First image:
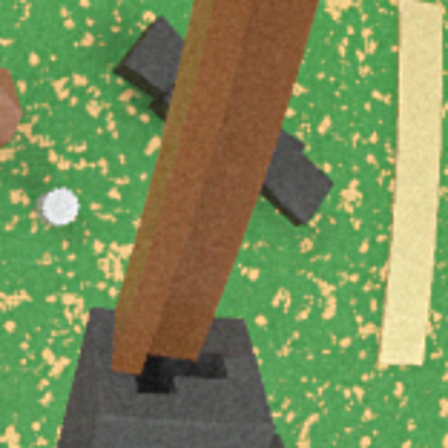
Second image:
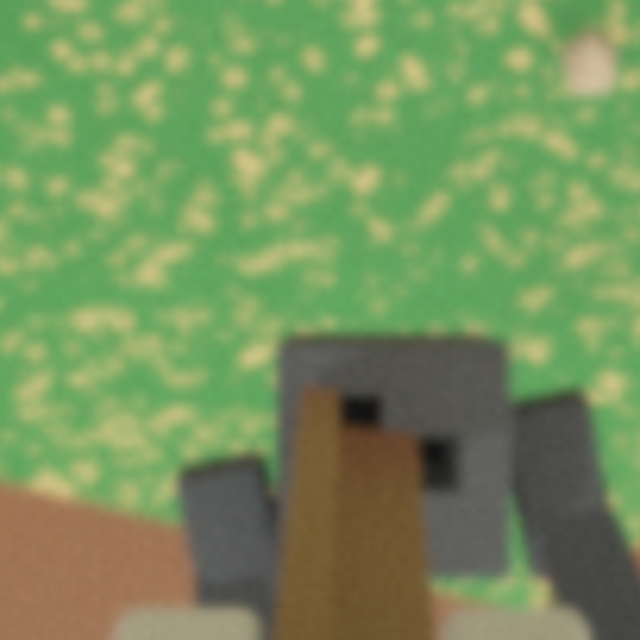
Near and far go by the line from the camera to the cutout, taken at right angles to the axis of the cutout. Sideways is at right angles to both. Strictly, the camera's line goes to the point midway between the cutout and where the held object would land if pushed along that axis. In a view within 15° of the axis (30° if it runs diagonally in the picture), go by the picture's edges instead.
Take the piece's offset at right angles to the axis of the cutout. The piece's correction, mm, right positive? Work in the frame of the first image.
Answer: 4 mm

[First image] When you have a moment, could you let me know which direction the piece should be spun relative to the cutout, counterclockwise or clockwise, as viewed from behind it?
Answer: Counterclockwise

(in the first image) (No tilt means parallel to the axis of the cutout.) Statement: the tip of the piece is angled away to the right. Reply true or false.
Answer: false

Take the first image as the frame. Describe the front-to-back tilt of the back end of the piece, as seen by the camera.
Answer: Leaning toward the camera

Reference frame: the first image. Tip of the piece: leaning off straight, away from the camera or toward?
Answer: Away
